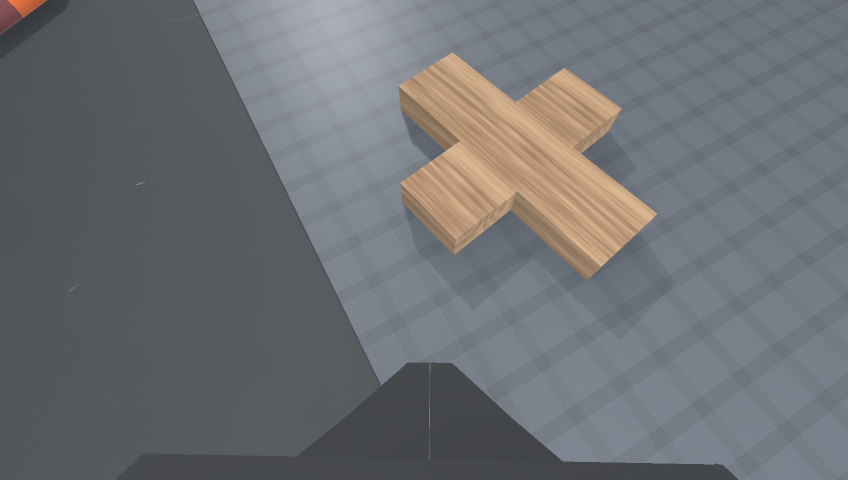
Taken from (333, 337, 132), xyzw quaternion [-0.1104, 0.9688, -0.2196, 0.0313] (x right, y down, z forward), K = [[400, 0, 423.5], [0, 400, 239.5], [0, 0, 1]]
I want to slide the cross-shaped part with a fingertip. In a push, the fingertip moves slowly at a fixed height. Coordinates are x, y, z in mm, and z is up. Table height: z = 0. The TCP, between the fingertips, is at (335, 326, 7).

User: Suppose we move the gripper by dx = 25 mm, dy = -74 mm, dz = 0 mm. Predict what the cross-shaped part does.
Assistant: It slides, and turns clockwise by about 20° (seen from above).

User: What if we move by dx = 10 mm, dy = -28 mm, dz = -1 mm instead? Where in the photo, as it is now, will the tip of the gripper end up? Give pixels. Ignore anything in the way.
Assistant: (419, 293)

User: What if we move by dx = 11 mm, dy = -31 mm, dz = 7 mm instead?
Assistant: (417, 277)

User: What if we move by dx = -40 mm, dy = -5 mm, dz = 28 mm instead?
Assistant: (607, 395)

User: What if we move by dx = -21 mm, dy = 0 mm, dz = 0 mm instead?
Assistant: (499, 406)

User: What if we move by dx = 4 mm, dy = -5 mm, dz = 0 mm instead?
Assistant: (419, 369)
